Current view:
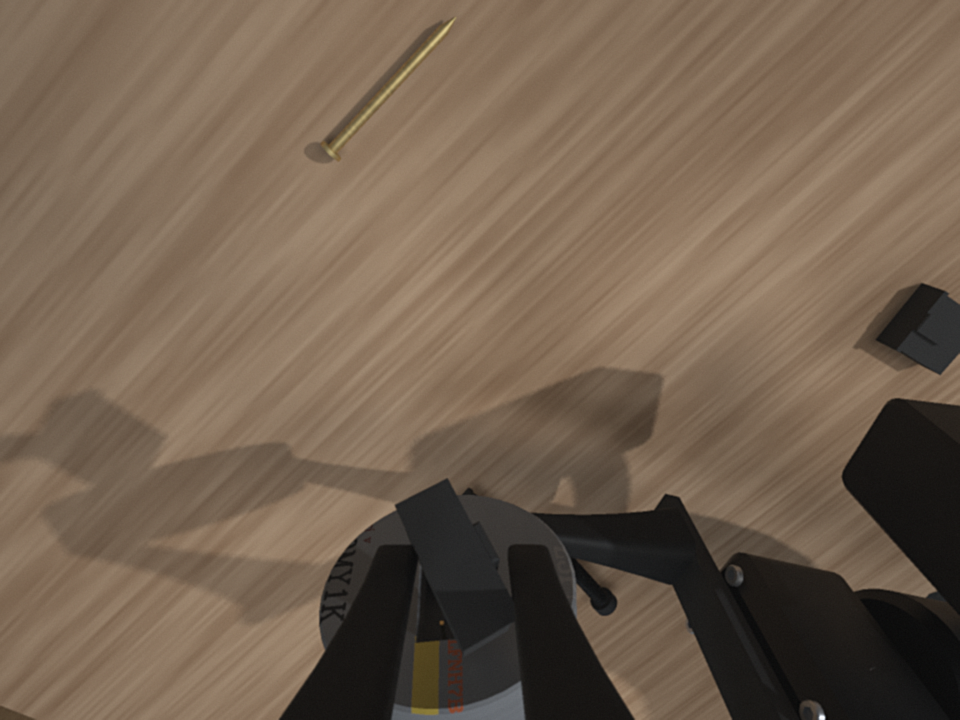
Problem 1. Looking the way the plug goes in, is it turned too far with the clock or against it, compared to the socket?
Against it

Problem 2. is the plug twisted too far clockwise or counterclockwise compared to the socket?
counterclockwise

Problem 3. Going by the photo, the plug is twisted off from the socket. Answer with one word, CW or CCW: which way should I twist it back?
CW

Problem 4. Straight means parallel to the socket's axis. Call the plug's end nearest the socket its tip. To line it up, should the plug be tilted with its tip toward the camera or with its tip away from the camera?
Tilt it 30° with its tip toward the camera.

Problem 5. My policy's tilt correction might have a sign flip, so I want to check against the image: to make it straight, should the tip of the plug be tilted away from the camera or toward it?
The tip should be tilted toward the camera.

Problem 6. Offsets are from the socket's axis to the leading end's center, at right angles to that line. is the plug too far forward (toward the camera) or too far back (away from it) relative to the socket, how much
too far forward, 5.7 mm

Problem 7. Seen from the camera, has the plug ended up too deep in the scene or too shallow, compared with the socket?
Too shallow

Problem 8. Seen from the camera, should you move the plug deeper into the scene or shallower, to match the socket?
Deeper

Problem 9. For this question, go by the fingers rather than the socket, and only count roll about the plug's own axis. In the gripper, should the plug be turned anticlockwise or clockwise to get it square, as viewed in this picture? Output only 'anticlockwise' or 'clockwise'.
clockwise

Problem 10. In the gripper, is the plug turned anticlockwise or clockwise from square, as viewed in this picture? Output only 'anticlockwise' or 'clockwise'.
anticlockwise

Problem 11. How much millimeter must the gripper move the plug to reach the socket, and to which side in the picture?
3.1 mm to the left

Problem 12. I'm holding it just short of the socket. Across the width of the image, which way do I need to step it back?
To the left.

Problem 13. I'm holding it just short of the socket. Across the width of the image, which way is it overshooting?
To the right.
